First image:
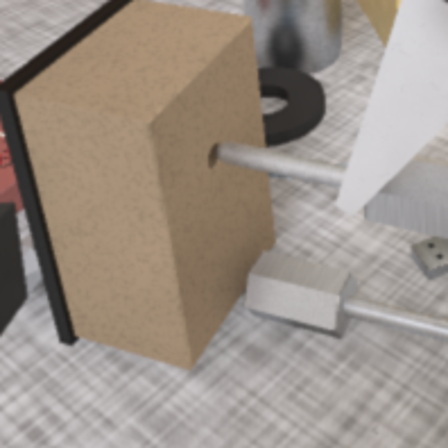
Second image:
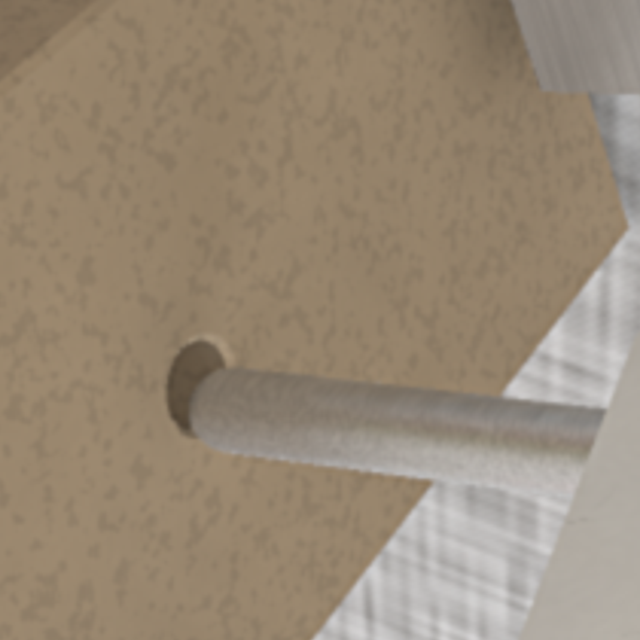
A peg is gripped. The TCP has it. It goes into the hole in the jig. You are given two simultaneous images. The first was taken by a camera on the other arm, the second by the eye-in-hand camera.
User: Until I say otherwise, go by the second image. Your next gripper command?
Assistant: Move the peg 1 mm up in the image and 2 mm away from the camera. Then push it straight in.
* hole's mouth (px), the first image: x=214, y=156
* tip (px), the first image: x=218, y=150
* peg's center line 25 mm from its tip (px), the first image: x=305, y=168
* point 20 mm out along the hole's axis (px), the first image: x=282, y=171
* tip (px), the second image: x=200, y=406
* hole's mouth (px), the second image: x=202, y=386
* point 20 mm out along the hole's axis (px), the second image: x=439, y=413
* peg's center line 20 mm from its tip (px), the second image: x=439, y=435
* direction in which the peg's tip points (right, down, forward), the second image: [-0.90, -0.06, 0.43]
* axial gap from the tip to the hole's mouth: 1 mm
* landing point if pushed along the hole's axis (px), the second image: x=184, y=404
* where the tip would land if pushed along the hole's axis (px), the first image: x=214, y=149
